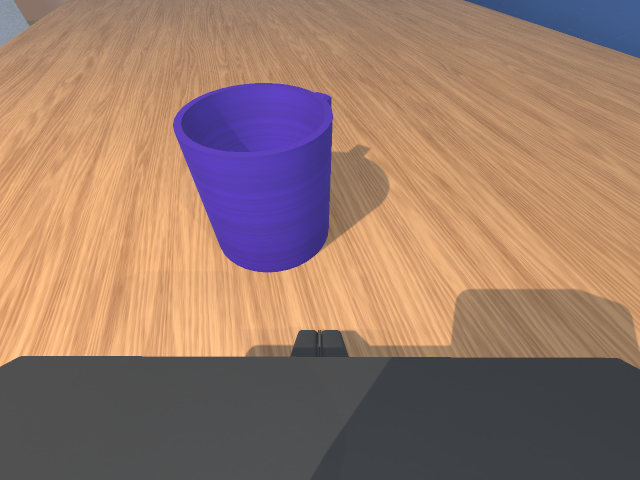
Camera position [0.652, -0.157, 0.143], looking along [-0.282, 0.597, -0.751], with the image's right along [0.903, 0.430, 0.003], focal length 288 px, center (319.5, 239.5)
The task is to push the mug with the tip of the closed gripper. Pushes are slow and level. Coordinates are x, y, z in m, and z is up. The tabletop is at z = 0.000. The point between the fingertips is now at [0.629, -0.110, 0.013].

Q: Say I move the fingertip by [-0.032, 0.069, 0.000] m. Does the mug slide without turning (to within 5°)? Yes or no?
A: No
